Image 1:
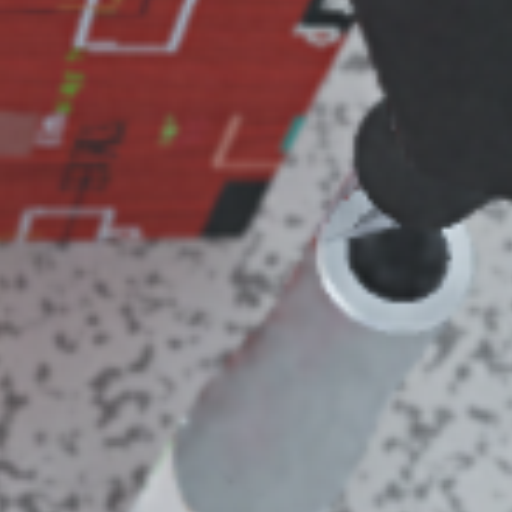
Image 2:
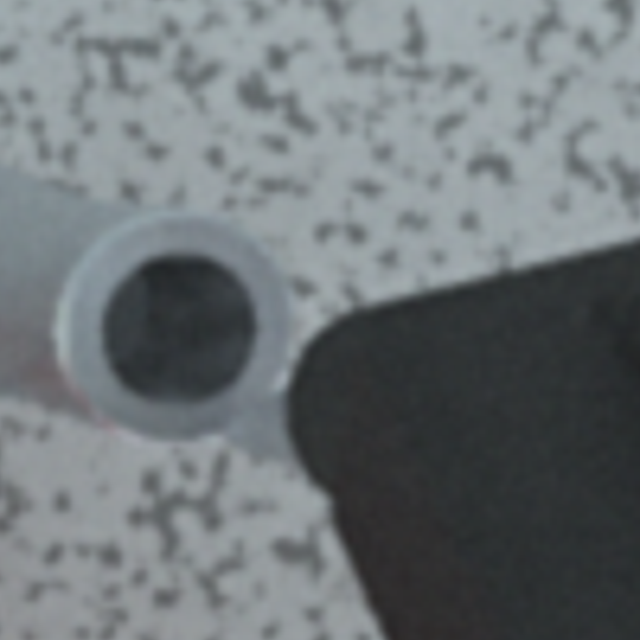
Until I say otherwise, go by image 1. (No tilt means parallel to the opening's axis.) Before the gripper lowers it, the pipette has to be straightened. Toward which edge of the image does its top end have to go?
Left
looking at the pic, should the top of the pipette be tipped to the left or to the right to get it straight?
left
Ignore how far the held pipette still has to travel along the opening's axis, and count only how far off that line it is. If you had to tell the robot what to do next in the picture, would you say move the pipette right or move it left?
I'd say move it right.
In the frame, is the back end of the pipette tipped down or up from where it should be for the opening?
down
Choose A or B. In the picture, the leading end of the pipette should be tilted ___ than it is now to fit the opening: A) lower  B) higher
A
